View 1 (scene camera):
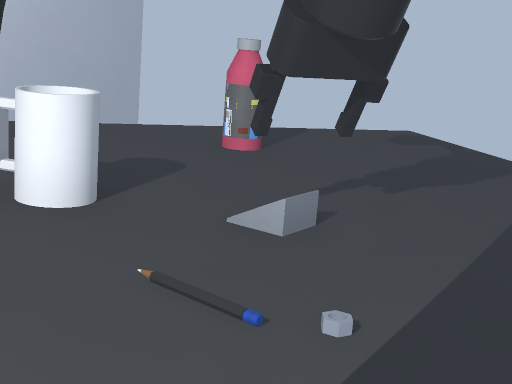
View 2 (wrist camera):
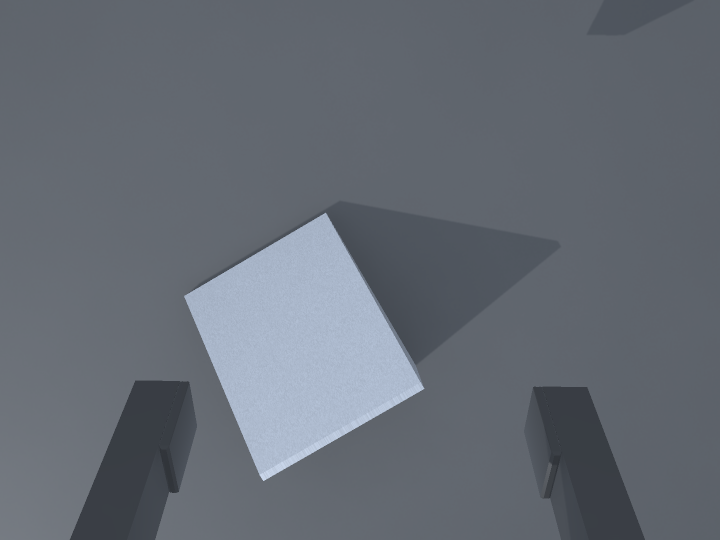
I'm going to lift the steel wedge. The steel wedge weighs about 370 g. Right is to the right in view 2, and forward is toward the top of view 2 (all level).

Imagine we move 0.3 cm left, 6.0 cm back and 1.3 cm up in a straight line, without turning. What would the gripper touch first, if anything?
Nothing
